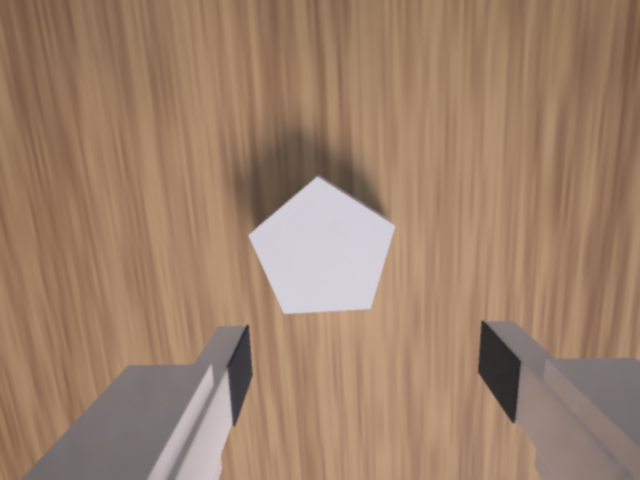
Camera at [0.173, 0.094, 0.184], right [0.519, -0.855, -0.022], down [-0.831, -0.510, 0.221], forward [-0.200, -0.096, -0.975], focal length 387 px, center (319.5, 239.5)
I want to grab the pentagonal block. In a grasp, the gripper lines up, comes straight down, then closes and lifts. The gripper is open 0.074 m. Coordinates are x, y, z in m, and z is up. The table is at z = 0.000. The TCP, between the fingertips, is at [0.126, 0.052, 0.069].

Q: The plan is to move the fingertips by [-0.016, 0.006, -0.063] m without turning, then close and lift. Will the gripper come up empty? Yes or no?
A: No
